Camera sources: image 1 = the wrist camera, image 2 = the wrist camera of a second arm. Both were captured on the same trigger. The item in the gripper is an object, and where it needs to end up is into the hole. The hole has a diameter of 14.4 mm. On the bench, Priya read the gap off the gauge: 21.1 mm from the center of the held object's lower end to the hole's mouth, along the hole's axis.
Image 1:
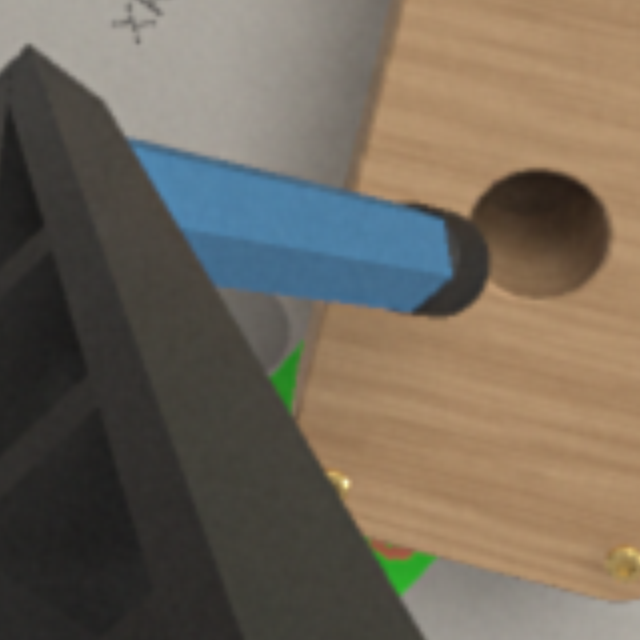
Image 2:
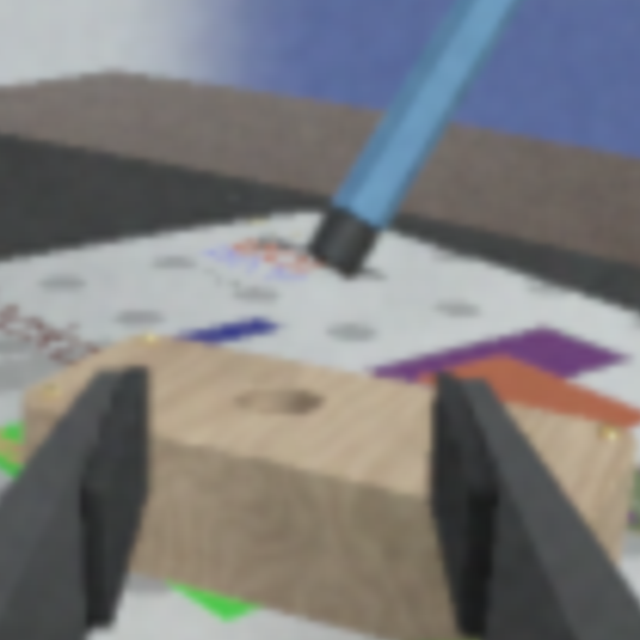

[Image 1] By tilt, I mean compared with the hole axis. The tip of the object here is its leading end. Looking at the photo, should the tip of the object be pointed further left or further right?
It should be pointed further left.

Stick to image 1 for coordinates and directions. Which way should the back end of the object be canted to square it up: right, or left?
It should be canted right.

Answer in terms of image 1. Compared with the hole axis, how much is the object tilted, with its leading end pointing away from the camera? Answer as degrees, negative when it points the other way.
27

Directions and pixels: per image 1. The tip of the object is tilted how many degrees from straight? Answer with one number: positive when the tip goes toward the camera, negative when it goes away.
-27°

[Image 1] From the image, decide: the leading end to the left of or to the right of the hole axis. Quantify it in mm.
9.4 mm left

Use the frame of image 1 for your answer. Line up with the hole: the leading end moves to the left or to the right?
right

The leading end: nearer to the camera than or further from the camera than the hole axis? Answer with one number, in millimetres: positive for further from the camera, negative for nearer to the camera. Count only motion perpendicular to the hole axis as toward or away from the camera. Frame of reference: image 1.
-5.9

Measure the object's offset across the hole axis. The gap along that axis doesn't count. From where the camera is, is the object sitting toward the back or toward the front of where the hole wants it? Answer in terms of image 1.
front

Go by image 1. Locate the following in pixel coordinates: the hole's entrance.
(537, 236)

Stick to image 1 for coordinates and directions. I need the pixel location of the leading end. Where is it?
(442, 264)

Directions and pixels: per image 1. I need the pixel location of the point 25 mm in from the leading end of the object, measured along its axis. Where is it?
(334, 243)

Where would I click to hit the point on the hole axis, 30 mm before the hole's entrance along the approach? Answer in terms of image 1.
(550, 359)

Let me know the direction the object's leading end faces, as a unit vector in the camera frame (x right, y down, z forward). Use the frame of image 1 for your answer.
[0.53, 0.15, 0.83]

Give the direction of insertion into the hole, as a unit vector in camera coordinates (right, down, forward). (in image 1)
[0.19, -0.29, 0.94]

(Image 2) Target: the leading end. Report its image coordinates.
(327, 267)

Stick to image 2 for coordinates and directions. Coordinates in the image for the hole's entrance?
(279, 398)

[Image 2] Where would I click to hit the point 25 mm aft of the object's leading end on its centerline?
(402, 143)

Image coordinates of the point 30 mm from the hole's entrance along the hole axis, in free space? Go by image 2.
(286, 227)

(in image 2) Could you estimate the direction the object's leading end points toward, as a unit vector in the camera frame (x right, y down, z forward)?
[-0.51, 0.86, 0.10]

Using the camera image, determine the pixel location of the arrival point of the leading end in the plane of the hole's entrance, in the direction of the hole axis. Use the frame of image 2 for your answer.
(321, 383)

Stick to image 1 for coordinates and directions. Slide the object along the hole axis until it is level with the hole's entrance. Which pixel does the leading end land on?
(442, 186)
